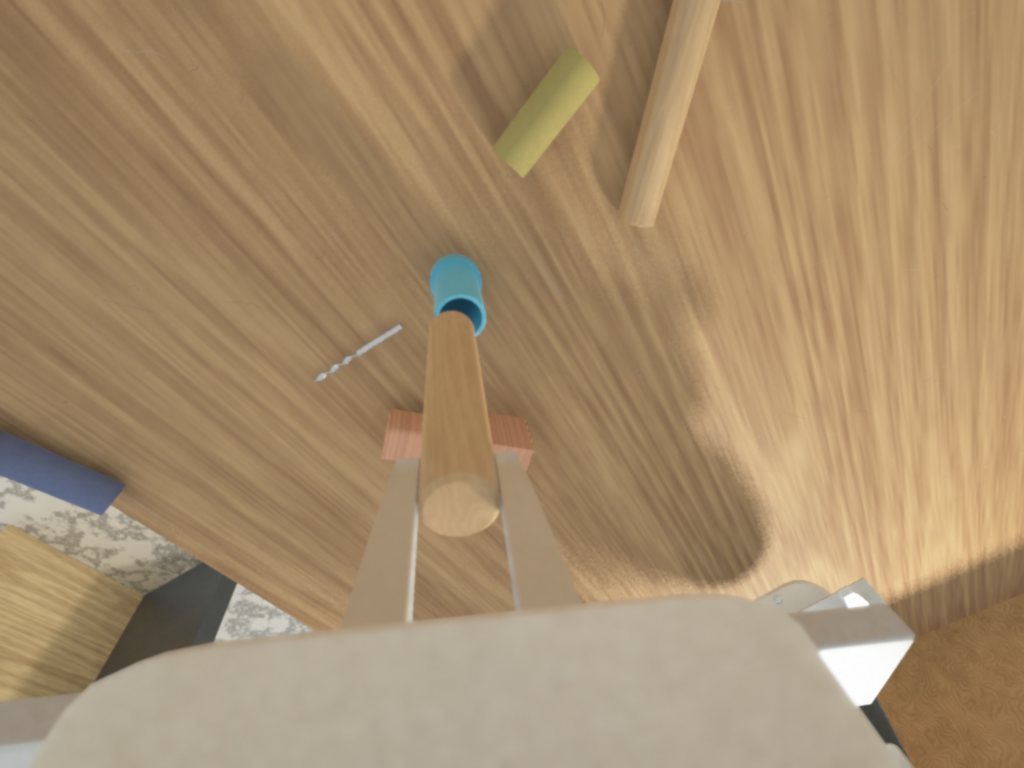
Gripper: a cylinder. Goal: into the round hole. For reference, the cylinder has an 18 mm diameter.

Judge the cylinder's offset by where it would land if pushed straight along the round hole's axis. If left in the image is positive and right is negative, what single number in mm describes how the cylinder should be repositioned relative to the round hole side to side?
-4.0 mm
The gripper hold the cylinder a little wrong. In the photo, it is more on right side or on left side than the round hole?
Left side
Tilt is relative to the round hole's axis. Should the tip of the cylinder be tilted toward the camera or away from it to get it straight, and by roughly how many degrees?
Toward the camera, 3°
